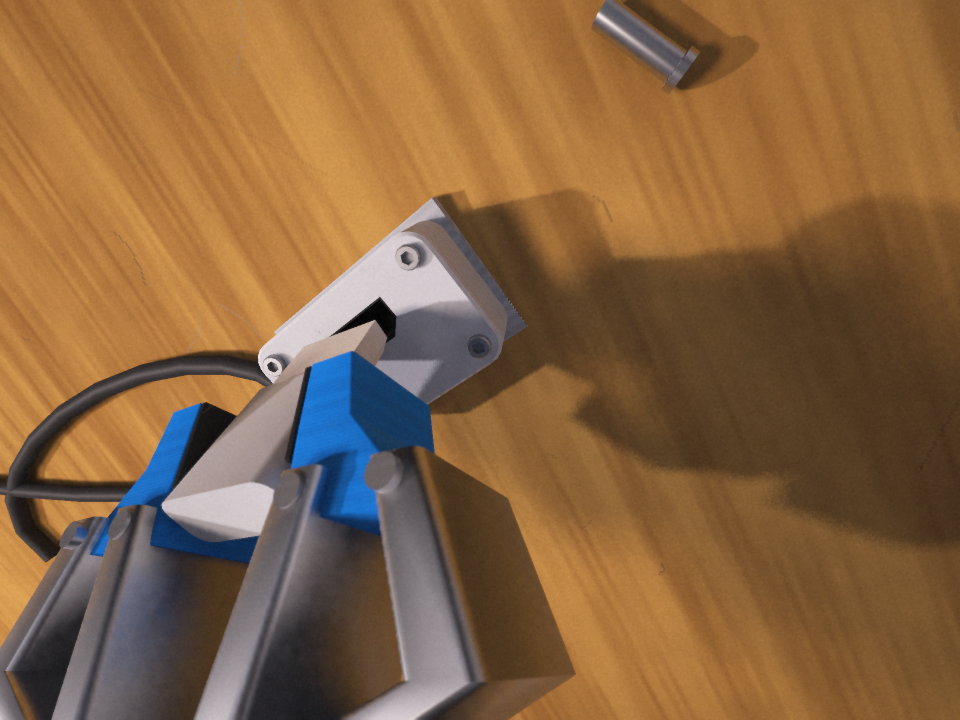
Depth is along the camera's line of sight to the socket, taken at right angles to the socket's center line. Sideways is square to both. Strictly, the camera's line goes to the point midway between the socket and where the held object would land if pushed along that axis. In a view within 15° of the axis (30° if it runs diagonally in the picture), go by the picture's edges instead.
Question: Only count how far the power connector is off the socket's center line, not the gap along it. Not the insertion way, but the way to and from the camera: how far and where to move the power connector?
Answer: 1 mm closer to the camera

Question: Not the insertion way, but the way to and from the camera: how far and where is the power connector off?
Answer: 1 mm too far from the camera

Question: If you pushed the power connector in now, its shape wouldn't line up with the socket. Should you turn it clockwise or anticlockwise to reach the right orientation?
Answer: Turn it anticlockwise.

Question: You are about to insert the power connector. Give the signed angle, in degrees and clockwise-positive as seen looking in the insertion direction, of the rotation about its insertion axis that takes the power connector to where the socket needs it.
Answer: -13°

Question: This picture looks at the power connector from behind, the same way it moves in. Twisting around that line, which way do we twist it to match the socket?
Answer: Counterclockwise.

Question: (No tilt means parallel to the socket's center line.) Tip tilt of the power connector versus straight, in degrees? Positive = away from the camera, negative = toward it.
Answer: -11°

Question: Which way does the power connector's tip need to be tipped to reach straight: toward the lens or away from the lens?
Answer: Away from the lens, by 11°.
